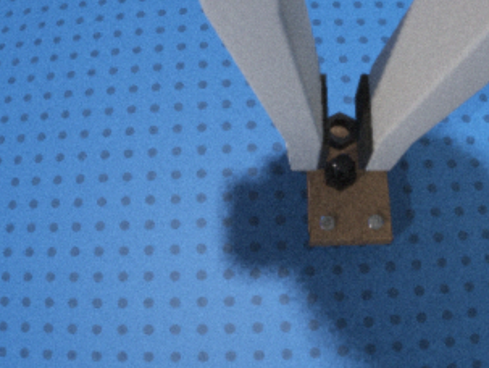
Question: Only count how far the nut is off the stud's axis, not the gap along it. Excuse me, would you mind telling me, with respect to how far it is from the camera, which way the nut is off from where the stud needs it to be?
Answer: Too far from the camera
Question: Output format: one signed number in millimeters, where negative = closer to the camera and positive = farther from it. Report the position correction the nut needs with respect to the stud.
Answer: -8
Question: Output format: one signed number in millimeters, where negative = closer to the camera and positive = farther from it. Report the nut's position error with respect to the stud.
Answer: 8
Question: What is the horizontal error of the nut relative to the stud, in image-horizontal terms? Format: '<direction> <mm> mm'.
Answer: left 3 mm
